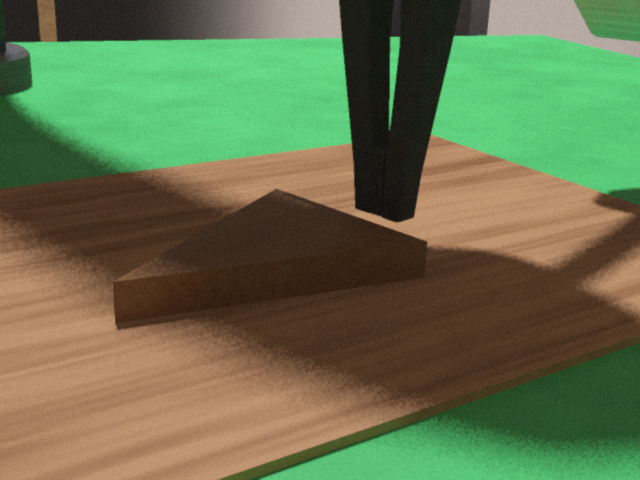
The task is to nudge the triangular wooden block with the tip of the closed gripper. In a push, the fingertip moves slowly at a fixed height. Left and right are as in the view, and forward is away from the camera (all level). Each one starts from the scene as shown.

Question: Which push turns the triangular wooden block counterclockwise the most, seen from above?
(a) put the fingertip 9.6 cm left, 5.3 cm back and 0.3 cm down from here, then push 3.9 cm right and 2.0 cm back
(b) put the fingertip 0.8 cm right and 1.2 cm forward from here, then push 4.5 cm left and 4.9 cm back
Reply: (a)

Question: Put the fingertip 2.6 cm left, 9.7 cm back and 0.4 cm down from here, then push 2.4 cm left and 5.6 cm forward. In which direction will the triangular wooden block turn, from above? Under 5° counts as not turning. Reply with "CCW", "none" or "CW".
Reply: CW

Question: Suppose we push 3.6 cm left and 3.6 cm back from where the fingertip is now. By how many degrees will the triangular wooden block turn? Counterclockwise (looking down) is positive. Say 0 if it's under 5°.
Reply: 0
